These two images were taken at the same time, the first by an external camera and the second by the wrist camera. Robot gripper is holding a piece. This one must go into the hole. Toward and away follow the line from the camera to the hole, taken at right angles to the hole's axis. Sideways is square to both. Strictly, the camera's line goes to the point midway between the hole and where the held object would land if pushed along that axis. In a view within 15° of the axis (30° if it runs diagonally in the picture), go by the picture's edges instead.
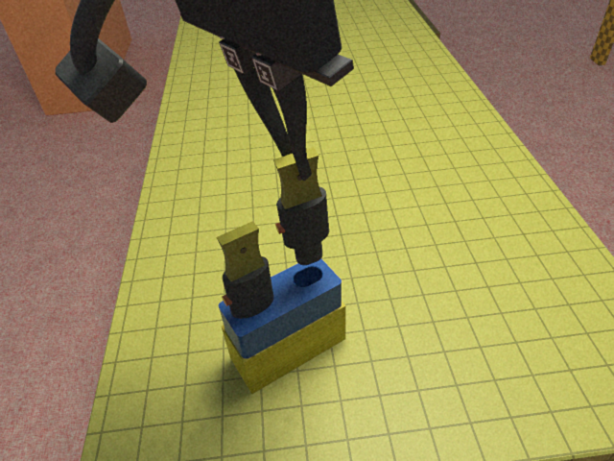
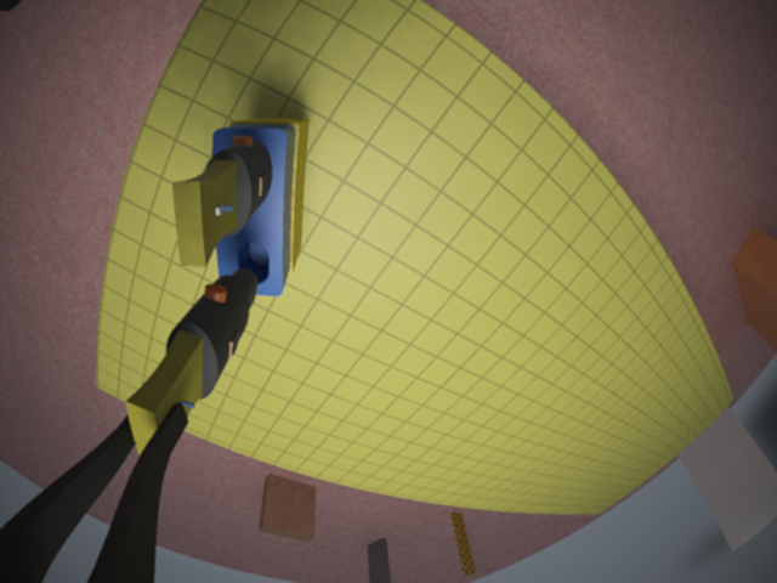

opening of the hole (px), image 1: (307, 276)
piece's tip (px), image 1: (309, 257)
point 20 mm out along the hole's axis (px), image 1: (306, 260)
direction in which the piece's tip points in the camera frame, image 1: [0.09, 0.66, 0.74]
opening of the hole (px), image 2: (253, 264)
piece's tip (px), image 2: (244, 287)
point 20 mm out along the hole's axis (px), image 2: (245, 279)
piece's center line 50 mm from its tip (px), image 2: (210, 334)
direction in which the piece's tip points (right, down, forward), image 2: [-0.04, -0.45, 0.89]
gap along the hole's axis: 23 mm
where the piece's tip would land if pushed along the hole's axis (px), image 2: (253, 268)
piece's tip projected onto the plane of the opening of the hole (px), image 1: (310, 274)
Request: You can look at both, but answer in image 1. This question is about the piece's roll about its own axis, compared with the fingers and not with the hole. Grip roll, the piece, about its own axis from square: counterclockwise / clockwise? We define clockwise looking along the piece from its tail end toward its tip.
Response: clockwise
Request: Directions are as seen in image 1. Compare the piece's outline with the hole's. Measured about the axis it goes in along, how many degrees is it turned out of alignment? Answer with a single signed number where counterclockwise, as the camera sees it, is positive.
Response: -11 degrees
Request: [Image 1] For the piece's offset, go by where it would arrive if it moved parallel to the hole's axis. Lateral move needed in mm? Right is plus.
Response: -3 mm
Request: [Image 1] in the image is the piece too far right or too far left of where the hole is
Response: too far right
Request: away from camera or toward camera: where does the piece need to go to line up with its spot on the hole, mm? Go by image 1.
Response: toward camera, 2 mm
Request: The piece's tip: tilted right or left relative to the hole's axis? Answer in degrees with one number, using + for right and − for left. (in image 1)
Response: +2
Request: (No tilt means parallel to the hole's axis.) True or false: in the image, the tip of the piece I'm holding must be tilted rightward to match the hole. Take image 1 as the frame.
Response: False
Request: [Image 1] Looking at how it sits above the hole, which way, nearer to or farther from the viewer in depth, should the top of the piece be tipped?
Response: Away from the viewer
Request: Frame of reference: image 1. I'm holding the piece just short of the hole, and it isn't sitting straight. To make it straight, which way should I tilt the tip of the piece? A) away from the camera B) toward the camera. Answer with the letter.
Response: B
